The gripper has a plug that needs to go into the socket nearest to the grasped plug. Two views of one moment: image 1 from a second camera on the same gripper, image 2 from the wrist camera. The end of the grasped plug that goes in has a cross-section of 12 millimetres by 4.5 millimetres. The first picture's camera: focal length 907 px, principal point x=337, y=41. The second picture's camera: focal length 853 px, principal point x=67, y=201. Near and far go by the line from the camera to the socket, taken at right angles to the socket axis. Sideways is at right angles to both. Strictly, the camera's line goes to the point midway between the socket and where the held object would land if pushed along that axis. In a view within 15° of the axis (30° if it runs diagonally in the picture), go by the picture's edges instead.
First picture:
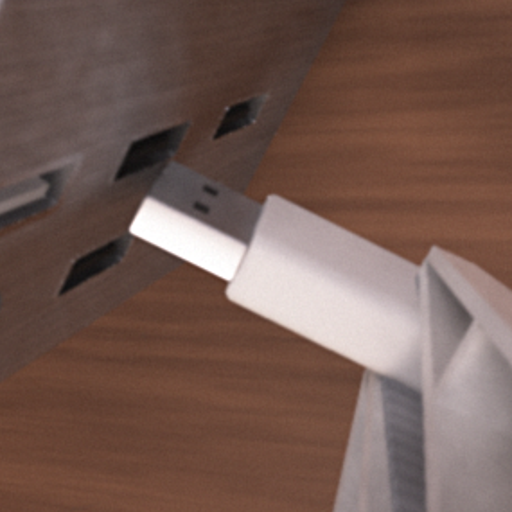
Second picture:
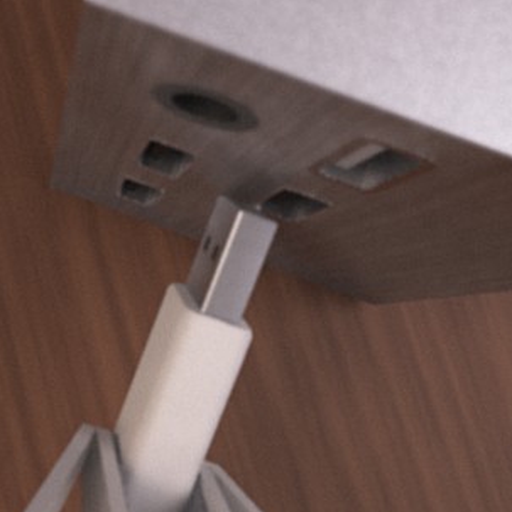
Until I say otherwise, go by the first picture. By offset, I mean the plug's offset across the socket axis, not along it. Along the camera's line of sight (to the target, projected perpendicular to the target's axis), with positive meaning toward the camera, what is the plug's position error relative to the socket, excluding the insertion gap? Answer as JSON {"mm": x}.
{"mm": -2.2}

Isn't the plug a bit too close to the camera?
No

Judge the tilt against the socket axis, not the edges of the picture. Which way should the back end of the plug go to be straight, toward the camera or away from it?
Toward the camera, by 15°.

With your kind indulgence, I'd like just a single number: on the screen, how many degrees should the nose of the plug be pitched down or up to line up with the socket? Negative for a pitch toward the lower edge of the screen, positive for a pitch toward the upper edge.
+9°

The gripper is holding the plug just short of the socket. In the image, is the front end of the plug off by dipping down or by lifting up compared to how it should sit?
down

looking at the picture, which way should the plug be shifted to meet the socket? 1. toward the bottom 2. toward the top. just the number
2
